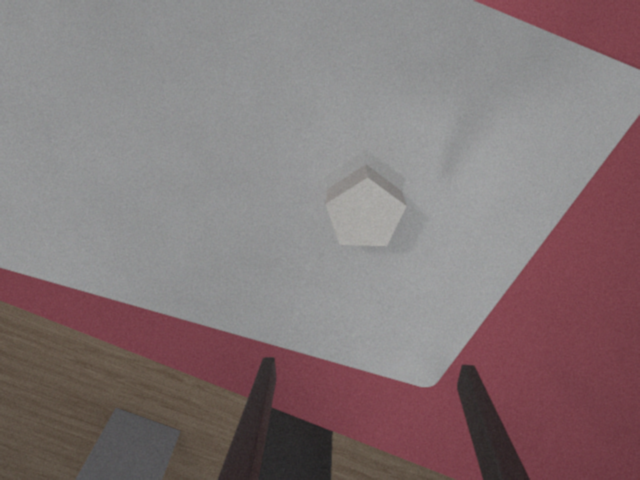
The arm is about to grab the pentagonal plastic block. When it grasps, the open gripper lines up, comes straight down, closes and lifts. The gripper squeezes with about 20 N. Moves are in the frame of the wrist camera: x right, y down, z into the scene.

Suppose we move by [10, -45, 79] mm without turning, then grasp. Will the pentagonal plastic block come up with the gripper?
No.
